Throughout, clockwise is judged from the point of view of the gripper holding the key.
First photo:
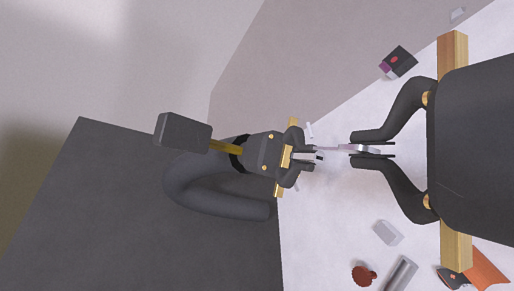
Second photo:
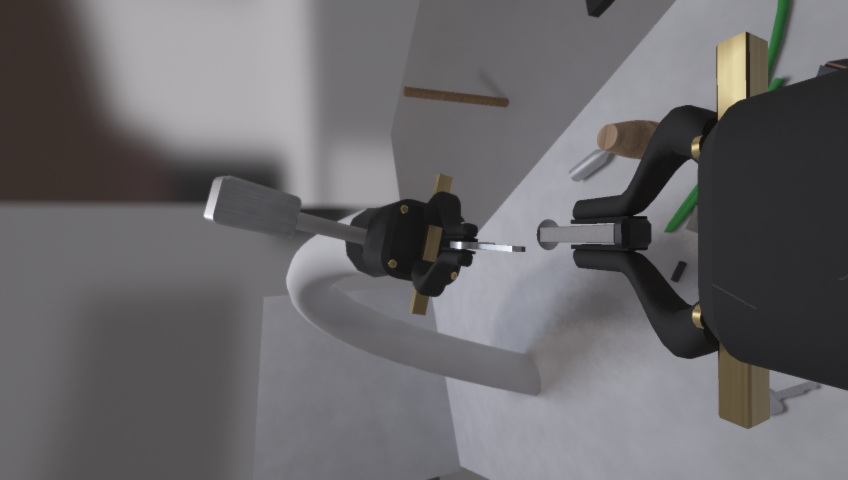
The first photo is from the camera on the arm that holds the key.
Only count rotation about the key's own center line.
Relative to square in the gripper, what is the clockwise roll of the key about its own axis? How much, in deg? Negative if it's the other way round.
12
